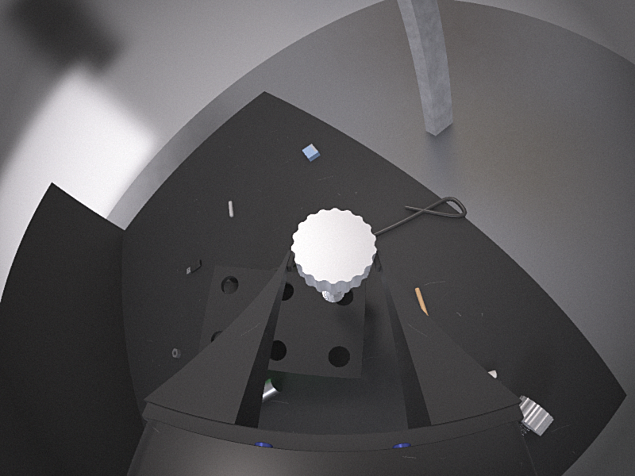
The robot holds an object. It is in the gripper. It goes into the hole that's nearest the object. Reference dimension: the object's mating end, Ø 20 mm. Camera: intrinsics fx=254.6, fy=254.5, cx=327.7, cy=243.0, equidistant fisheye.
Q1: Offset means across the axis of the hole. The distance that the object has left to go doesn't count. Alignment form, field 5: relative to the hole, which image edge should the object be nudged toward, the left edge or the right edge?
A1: Right edge
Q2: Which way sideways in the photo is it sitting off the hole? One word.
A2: left
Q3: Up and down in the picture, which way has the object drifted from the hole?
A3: Down
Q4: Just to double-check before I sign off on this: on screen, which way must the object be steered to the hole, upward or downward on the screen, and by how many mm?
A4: Upward, 4 mm
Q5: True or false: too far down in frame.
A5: True
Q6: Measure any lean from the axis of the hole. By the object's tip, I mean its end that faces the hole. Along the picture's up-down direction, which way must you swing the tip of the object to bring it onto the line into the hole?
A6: Upward
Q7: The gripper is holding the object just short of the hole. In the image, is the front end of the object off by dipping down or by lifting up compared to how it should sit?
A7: down
